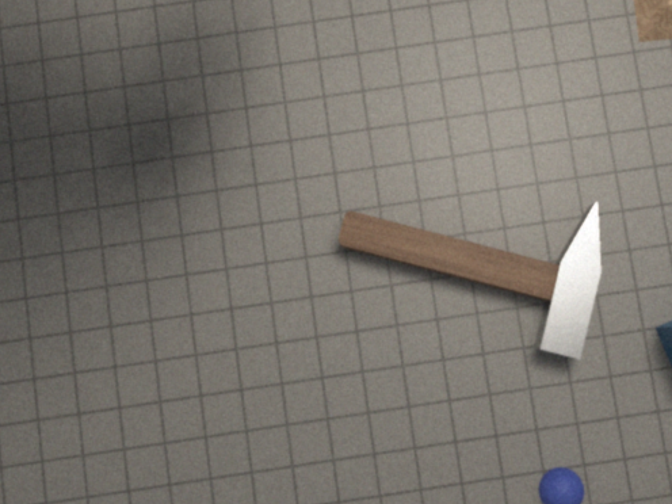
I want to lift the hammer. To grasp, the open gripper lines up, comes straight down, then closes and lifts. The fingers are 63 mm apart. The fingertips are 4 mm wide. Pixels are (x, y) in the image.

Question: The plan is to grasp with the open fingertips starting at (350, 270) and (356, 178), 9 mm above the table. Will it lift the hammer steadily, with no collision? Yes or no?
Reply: No
